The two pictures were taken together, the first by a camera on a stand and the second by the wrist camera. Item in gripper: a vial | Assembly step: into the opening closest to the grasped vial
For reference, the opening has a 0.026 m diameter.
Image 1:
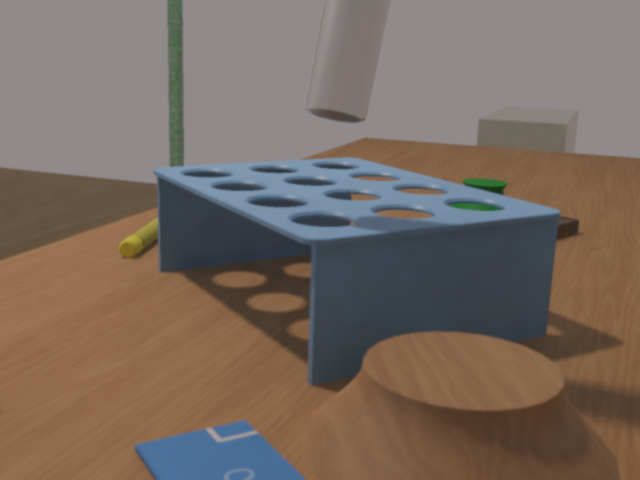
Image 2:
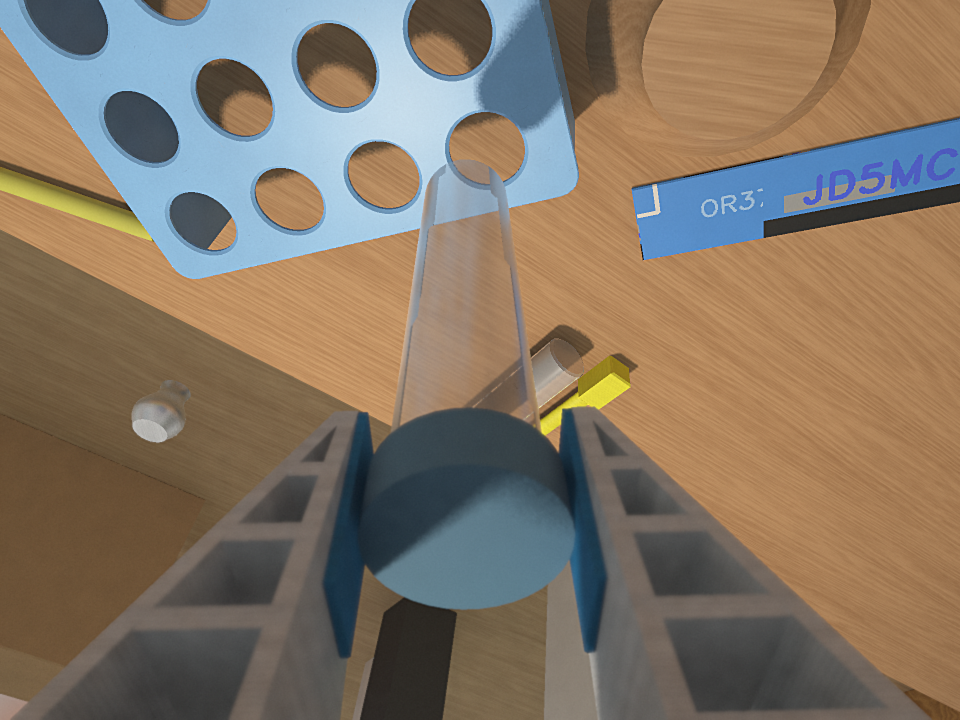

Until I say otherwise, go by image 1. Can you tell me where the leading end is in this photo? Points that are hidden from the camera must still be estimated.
[334, 115]

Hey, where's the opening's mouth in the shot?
[324, 218]

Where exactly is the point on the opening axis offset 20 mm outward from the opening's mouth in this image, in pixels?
[325, 167]

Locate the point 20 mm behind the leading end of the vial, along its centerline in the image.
[345, 63]

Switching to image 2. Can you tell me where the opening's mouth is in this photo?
[486, 151]

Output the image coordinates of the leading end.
[465, 199]

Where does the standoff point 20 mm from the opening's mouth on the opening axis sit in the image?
[480, 178]

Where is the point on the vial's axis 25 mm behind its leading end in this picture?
[465, 234]

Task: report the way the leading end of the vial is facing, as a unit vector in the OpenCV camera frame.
[-0.02, -0.57, 0.82]

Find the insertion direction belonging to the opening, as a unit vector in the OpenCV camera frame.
[0.10, -0.67, 0.74]

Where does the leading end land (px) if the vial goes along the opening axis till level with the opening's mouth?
[480, 141]

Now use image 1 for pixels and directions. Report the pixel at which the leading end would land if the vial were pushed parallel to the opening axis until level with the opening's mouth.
[331, 217]

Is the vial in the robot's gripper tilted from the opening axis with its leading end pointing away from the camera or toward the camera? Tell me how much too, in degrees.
5° away

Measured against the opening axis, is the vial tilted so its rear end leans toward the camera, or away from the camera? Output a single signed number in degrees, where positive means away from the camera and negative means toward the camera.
-5

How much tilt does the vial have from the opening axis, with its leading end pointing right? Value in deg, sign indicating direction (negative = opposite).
-9

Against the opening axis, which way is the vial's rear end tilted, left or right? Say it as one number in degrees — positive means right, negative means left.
9

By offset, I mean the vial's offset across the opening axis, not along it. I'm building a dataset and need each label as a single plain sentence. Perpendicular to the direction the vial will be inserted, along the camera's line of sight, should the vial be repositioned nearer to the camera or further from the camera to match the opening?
It should be repositioned nearer to the camera.

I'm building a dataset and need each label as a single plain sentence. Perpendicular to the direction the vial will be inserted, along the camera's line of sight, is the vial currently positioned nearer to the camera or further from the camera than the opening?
It is positioned further from the camera.

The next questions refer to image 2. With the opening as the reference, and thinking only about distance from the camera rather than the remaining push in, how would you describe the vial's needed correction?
Further from the camera

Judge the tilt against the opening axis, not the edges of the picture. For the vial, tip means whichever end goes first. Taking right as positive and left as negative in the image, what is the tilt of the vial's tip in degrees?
-5°

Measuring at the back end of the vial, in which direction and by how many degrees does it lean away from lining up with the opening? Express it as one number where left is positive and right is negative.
-5°
